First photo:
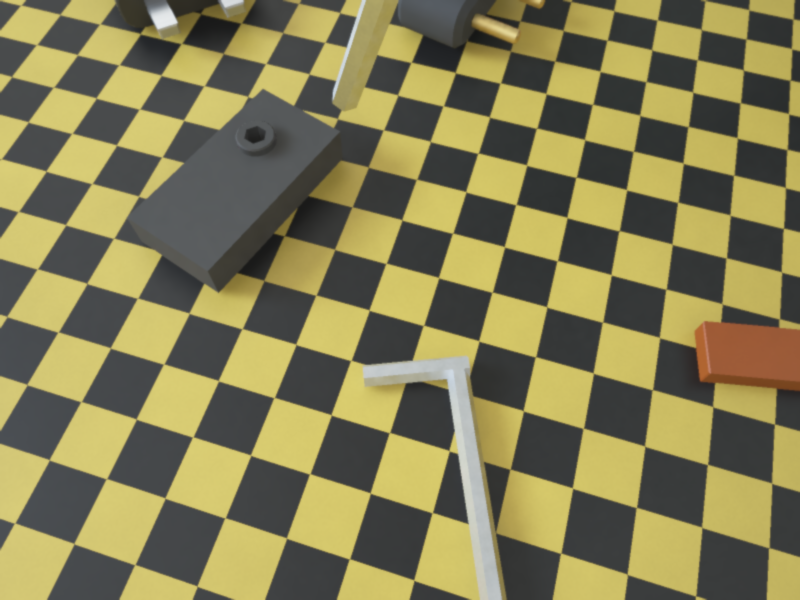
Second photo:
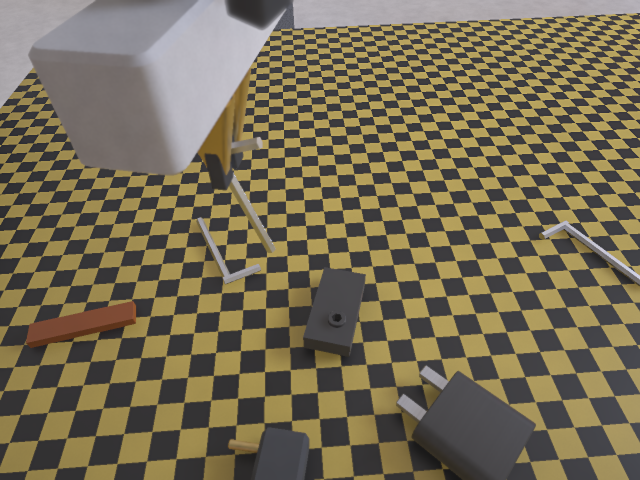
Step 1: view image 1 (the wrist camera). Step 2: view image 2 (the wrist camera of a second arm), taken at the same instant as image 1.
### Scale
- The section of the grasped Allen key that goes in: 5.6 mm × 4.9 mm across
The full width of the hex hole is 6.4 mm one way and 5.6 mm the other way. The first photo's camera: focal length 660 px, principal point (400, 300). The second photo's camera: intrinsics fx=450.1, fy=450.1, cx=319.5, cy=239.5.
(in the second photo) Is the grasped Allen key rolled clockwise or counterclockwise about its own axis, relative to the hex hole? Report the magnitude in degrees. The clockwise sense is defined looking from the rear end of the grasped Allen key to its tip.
Counterclockwise, 3°

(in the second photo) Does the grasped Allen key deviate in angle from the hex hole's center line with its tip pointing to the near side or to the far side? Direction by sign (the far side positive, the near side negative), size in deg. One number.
-5

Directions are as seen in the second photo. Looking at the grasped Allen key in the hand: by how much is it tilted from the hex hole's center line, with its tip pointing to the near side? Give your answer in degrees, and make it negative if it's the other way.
5

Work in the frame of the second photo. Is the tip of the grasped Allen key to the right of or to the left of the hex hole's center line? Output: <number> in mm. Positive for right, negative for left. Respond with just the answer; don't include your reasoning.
-35.1

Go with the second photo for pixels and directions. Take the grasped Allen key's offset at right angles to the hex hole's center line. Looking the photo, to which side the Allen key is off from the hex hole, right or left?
Left

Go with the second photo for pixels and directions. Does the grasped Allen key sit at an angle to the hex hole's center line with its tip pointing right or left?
Right

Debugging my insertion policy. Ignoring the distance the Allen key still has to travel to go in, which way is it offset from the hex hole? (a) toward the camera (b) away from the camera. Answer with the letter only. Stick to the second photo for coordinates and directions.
b

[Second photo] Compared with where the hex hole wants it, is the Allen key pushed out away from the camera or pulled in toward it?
Pushed out
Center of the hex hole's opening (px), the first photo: (255, 134)
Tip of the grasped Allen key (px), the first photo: (344, 100)
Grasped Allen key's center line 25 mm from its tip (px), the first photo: (374, 15)
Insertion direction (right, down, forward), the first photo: [-0.01, 0.45, 0.89]
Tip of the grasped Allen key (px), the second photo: (271, 250)
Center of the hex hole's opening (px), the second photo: (336, 317)
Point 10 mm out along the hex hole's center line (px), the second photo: (337, 307)
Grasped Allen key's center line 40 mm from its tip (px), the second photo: (240, 195)
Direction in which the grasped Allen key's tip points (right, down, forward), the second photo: [0.32, 0.70, 0.64]
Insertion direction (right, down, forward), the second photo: [0.02, 0.69, 0.73]
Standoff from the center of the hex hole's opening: 42.8 mm
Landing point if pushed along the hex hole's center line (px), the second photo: (277, 296)
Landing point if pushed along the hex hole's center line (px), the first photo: (354, 221)
